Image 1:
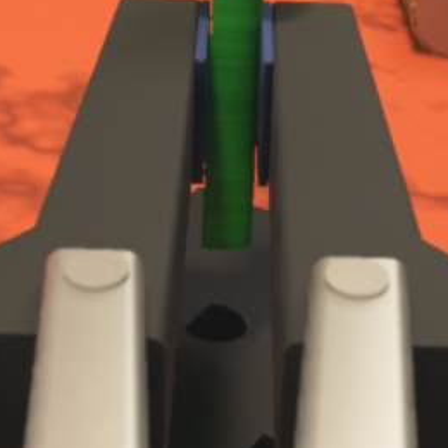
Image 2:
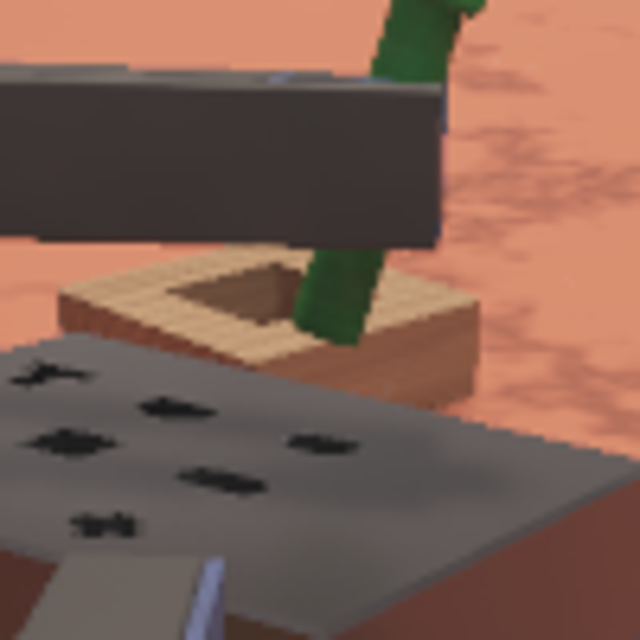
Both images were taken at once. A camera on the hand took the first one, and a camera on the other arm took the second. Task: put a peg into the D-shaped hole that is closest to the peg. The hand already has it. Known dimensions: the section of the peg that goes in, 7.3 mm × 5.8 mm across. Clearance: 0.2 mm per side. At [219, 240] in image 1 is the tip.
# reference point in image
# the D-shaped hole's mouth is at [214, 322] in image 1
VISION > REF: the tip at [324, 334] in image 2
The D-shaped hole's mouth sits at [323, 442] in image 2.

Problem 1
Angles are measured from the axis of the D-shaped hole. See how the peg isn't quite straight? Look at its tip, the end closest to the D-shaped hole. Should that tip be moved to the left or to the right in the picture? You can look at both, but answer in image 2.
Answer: Right
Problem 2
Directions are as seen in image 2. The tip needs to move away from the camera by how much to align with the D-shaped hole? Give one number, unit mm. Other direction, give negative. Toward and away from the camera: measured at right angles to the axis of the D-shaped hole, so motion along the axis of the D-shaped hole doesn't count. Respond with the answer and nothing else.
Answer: -0.5
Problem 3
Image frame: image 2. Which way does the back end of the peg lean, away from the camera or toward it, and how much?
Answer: Away from the camera, 2 degrees.
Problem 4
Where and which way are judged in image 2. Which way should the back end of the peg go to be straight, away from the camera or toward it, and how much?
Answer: Toward the camera, 2 degrees.
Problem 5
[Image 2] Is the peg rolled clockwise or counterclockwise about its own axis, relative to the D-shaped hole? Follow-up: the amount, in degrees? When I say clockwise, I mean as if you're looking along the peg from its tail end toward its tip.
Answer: counterclockwise, 28°
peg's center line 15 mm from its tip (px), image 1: [225, 111]
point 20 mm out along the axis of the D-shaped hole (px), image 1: [232, 170]
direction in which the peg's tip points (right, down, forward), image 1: [-0.05, 1.00, 0.09]
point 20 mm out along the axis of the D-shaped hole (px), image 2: [334, 249]
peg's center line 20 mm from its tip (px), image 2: [385, 143]
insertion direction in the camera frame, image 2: [-0.07, 0.94, 0.33]
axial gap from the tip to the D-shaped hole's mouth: 11.2 mm
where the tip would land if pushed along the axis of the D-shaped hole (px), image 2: [318, 441]
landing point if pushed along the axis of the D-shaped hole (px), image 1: [210, 324]
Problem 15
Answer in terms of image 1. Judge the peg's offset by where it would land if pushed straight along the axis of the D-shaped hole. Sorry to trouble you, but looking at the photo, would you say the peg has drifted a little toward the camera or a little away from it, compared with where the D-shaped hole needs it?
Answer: toward
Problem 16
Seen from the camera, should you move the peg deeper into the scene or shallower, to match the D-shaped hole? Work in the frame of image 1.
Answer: Deeper
